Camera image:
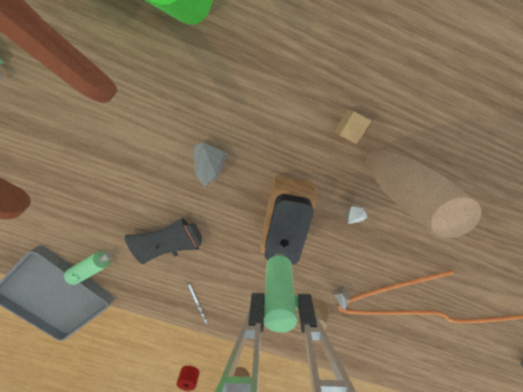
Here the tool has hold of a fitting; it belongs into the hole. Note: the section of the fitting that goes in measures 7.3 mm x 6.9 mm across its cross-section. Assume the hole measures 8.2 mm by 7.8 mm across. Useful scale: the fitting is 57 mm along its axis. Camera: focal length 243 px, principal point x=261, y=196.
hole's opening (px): x=284, y=243
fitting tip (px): x=278, y=256
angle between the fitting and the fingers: 3.3°
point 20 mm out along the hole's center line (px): x=285, y=259
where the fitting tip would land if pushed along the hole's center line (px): x=278, y=248
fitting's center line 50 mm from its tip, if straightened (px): x=280, y=311
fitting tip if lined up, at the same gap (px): x=284, y=251
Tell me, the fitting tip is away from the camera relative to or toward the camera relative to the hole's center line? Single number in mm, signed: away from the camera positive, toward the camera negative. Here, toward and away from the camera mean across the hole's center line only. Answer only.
4.8
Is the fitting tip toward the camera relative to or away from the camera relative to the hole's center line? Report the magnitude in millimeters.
away, 4.8 mm
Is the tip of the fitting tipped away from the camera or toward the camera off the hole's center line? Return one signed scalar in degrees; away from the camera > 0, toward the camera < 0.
0.0
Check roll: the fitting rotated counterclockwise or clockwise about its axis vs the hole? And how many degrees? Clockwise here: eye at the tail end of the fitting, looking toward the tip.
Hard to tell from this view: somewhere between 15.0° clockwise and 17.0° counterclockwise. A closer look or another angle would help.
